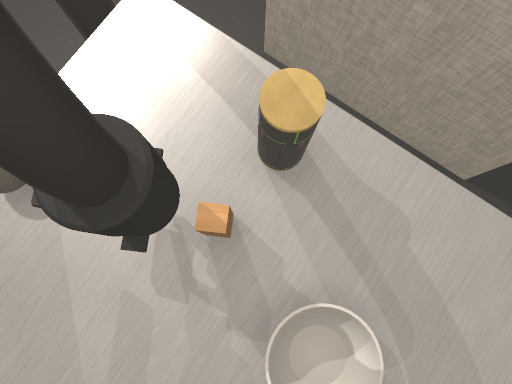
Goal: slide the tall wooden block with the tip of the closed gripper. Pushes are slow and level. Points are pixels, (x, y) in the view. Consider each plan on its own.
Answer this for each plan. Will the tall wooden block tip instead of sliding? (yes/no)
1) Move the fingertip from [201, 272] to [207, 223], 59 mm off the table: yes
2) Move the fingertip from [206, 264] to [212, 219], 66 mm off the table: yes
